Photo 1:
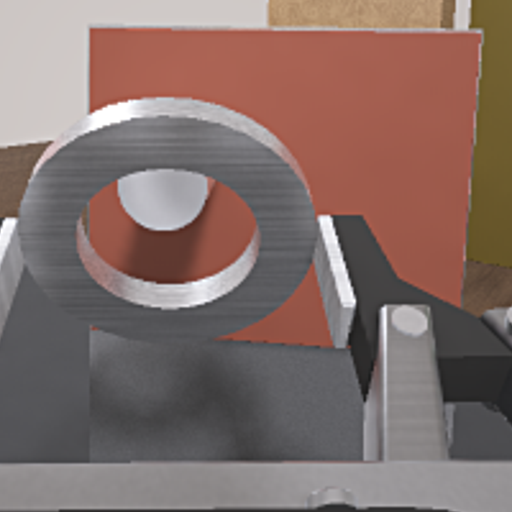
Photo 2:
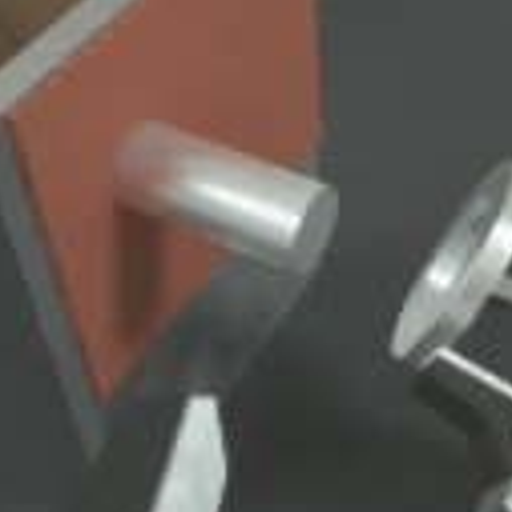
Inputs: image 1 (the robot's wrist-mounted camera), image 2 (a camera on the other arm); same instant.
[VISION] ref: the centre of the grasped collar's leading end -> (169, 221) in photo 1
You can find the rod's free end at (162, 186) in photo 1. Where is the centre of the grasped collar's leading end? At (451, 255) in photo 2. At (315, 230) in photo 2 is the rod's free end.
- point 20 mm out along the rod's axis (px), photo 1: (143, 207)
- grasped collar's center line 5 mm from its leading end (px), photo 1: (168, 240)
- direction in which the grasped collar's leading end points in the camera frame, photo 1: [0.00, -0.53, 0.85]
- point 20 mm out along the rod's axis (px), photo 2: (397, 261)
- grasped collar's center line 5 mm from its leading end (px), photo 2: (471, 267)
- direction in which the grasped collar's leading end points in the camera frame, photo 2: [-0.84, -0.50, -0.19]
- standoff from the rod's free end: 29.8 mm
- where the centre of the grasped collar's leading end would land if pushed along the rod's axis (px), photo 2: (329, 210)
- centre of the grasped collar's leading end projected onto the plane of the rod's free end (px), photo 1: (191, 186)
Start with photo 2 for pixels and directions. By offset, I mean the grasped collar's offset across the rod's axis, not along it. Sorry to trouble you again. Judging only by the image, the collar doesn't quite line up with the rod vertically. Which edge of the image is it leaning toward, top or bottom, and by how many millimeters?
Top, 5.3 mm
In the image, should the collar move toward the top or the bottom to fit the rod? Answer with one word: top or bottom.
bottom
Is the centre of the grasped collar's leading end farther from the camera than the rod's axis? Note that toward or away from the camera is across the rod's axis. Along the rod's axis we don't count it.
yes
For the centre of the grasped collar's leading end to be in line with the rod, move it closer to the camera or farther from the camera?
closer
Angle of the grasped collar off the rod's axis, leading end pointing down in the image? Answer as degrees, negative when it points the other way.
-9.6
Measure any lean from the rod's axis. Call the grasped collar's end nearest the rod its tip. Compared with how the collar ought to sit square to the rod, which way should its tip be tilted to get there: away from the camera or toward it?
Away from the camera
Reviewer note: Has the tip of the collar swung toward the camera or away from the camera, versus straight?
The tip has swung 24.0° toward the camera.
